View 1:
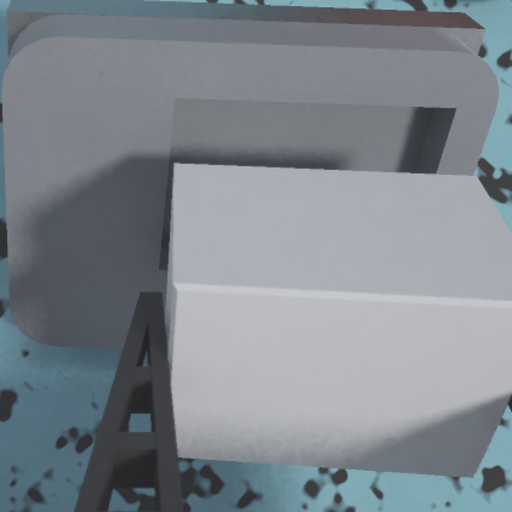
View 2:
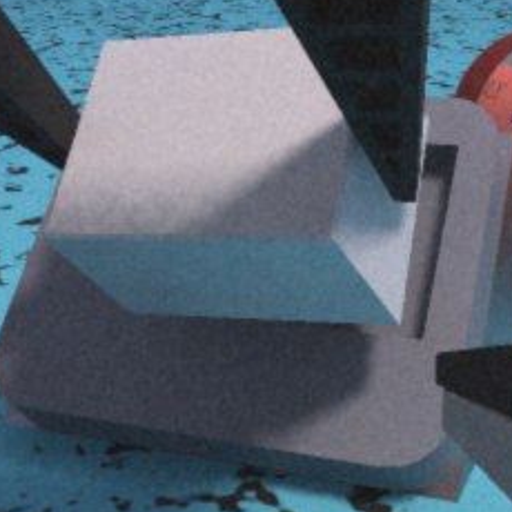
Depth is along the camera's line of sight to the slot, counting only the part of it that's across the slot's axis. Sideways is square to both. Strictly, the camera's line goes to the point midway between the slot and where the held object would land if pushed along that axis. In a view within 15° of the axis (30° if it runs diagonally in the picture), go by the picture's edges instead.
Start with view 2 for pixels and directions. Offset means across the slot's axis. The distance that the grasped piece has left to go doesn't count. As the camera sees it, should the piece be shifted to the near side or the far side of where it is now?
the far side
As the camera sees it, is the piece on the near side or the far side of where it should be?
the near side
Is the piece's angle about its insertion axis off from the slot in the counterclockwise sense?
Yes.
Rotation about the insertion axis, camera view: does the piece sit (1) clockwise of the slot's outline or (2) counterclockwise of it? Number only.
2
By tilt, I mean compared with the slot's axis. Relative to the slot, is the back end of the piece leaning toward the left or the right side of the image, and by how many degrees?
Toward the left side, 5.5 degrees
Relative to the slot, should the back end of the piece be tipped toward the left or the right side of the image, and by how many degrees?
Toward the right side, 5.5 degrees
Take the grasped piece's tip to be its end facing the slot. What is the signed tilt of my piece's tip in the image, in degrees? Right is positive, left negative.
5.5°
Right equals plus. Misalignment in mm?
-4 mm
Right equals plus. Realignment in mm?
4 mm
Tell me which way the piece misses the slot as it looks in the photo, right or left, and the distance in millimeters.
Left, 4 millimeters
